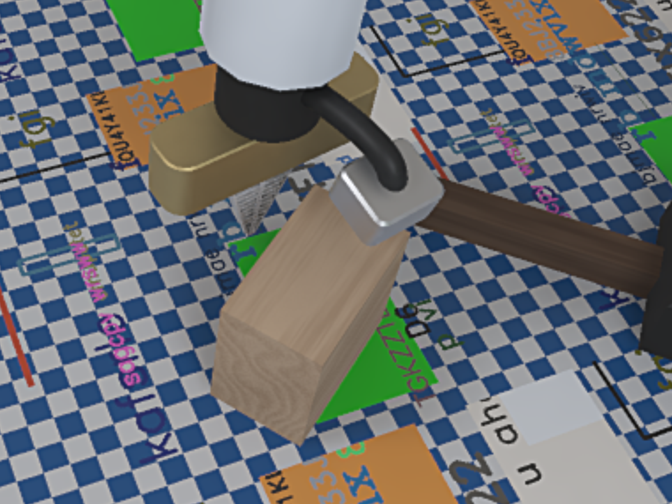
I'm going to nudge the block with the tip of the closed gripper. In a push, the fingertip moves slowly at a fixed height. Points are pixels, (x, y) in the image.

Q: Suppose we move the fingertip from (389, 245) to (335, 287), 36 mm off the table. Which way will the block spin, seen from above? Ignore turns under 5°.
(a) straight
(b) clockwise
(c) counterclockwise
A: a
